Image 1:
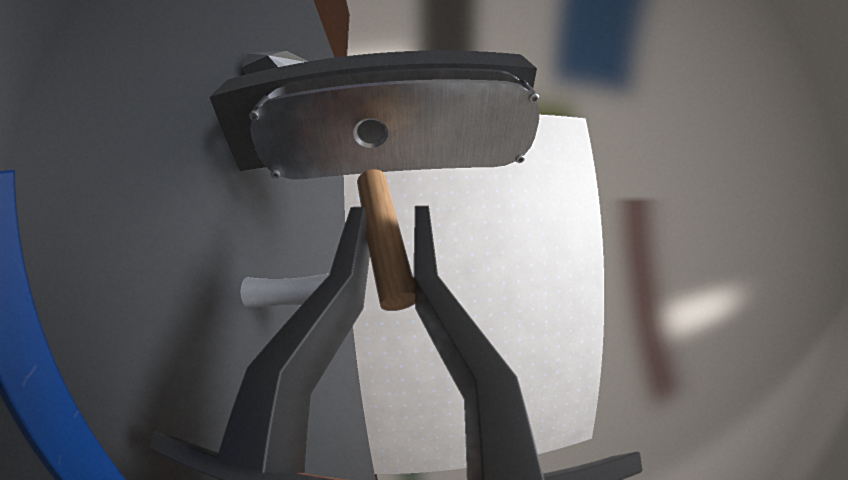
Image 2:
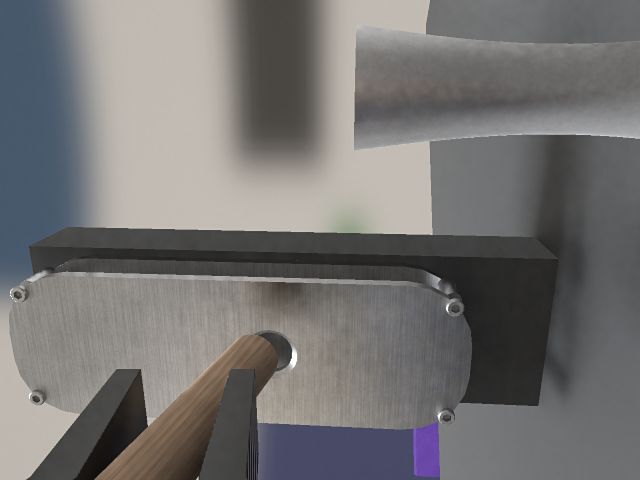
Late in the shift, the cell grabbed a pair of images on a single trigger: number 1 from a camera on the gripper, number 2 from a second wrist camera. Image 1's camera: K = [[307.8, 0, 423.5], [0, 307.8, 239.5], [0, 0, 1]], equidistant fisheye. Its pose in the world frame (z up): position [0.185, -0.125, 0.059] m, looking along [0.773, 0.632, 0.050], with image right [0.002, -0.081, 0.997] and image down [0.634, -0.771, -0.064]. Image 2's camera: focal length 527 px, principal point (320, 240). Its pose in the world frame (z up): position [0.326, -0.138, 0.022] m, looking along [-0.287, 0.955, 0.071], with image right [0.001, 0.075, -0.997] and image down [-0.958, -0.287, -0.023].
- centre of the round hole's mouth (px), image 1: (370, 133)
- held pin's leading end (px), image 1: (371, 180)
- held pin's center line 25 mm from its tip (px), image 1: (382, 228)
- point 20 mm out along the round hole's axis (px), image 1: (368, 160)
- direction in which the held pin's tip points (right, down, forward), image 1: [-0.26, -0.79, 0.56]
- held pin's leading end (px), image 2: (253, 358)
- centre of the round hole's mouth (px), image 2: (270, 354)
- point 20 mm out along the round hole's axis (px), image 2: (256, 395)
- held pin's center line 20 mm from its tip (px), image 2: (217, 400)
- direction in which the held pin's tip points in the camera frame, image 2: [0.25, -0.21, 0.95]
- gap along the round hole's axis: 20.1 mm
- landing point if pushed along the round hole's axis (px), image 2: (268, 321)
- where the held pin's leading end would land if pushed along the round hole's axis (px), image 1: (373, 152)
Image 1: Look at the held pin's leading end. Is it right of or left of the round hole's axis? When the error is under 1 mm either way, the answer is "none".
right
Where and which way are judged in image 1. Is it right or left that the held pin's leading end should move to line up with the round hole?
left
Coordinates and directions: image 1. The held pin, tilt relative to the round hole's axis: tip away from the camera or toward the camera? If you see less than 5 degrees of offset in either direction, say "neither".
neither
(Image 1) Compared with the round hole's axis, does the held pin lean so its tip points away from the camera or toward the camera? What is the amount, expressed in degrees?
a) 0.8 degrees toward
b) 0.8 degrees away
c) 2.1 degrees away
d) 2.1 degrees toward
d
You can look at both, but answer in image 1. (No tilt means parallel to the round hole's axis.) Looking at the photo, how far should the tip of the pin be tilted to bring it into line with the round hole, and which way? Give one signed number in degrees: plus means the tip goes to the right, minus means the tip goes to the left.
10.7°
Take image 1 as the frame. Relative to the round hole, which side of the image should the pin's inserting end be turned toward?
Right
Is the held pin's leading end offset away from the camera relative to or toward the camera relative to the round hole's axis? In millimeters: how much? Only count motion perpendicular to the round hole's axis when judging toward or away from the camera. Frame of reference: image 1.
10.0 mm away
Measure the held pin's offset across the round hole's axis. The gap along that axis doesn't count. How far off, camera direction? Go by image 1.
10.0 mm too far from the camera.
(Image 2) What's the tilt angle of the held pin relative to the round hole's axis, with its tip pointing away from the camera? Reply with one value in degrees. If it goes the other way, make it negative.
+0.4
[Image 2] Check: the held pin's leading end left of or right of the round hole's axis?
left
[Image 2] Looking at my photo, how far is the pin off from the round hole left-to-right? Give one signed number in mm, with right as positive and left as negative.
-3.6 mm
